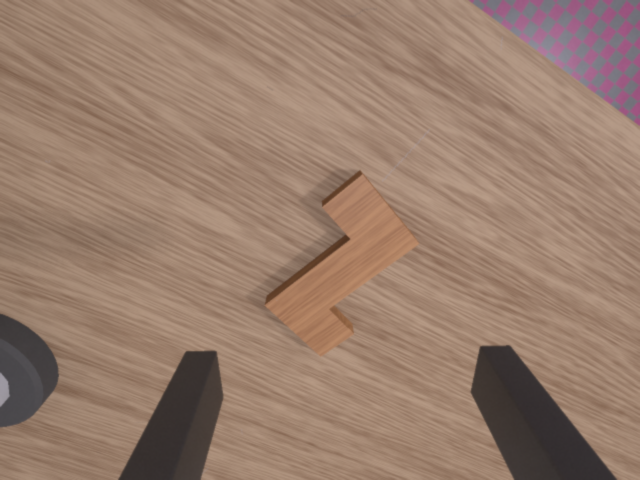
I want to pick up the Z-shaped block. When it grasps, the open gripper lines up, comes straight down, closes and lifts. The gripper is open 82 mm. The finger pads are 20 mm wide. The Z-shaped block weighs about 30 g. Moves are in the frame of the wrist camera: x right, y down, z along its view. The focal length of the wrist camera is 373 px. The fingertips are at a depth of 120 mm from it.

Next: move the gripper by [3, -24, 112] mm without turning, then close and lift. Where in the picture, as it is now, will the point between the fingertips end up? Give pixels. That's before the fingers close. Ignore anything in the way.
[339, 270]

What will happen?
It's held firmly, and lifts cleanly.
